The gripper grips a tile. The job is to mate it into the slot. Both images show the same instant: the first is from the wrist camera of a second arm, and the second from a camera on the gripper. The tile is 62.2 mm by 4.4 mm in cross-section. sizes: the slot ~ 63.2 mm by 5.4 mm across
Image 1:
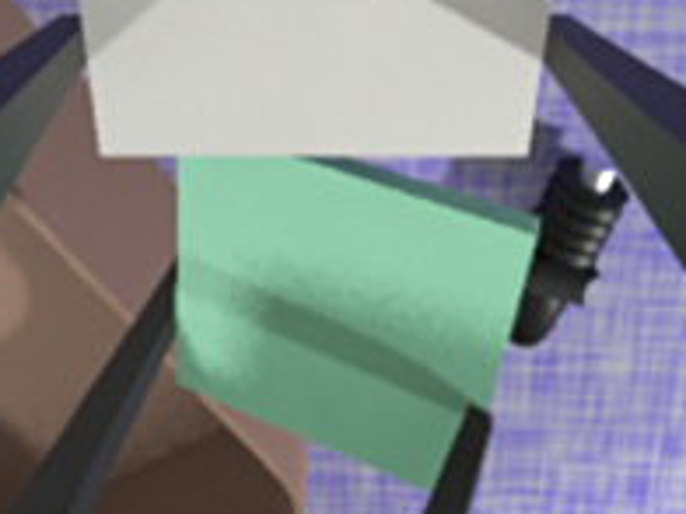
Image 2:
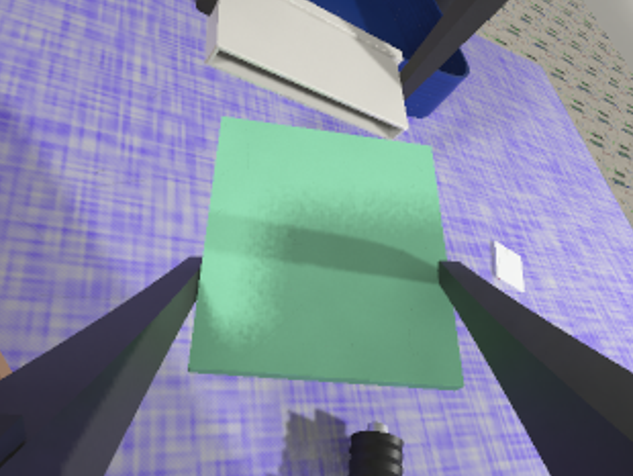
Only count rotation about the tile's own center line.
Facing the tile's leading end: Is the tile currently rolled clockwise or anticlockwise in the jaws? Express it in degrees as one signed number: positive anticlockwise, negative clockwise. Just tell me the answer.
11.4
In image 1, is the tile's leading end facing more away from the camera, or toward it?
Toward
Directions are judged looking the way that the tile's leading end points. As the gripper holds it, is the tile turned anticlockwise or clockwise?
Clockwise
